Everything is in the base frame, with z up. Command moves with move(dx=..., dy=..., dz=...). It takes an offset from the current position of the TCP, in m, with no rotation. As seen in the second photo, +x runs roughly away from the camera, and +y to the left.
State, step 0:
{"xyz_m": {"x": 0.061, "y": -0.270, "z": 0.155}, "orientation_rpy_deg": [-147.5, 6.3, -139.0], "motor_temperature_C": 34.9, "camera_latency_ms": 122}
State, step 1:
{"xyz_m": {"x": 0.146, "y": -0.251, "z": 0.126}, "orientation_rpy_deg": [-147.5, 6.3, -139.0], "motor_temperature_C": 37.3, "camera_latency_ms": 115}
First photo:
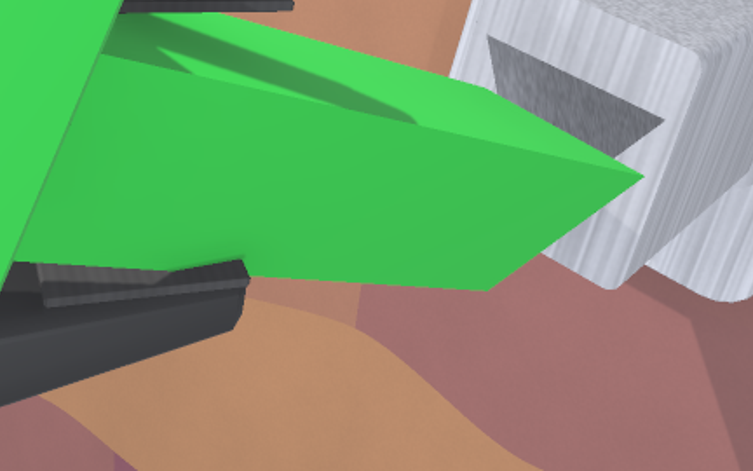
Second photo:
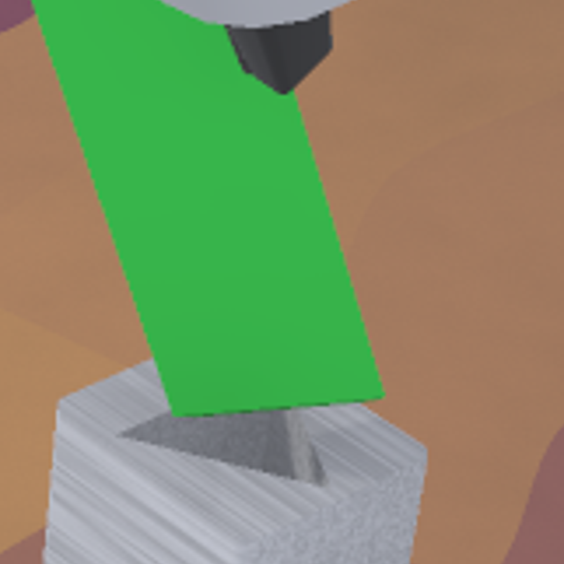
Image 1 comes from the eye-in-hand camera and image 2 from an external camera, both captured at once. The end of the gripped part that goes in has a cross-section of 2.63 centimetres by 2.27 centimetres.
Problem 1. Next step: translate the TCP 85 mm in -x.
move(dx=-0.085, dy=0.000, dz=0.000)
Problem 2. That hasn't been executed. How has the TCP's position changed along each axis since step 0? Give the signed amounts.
{"x": 0.085, "y": 0.019, "z": -0.029}
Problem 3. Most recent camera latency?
115 ms
